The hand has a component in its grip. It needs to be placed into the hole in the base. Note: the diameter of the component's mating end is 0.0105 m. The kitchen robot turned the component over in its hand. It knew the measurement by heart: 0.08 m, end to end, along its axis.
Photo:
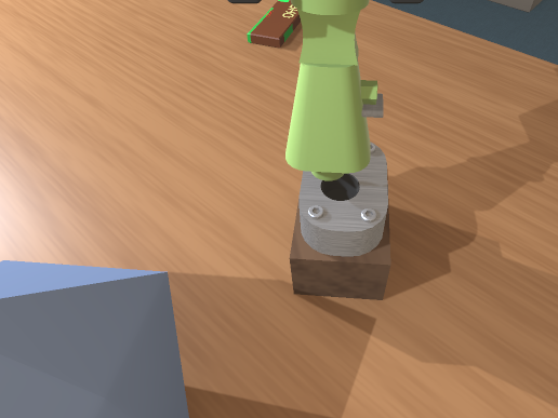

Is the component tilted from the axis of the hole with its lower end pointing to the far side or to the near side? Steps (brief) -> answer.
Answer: Lower end at (328, 169)
30 mm back along its center line: (329, 75)
If it were straight, that would be at (329, 80)
The difference has a component of 5.2 px to the far side
At about 2.4 px/mm, that's 5.2 / 2.4 = 2.2 mm
Its upper end leans asin(2.2 / 30) = 4° that way, so its lower end points to the near side
So: Near side
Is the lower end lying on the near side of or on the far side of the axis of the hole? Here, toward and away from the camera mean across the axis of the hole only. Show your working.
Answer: Lower end at (328, 169), hole at (340, 185)
Gap along the axis ≈ 5.3 mm
Pushed straight in, it lands at (328, 181)
Its miss has a component of 4.2 px to the far side
Scale that way ≈ 2.49 px/mm
Offset = 4.2 / 2.49 = 1.7 mm
So: Far side
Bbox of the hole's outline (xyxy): [321, 172, 358, 200]
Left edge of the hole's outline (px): (321, 185)
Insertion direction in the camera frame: [0.00, 0.67, 0.74]
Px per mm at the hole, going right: 3.4
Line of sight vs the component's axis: 48 deg
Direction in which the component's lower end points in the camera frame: [0.00, 0.72, 0.69]
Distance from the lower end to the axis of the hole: 4.0 mm
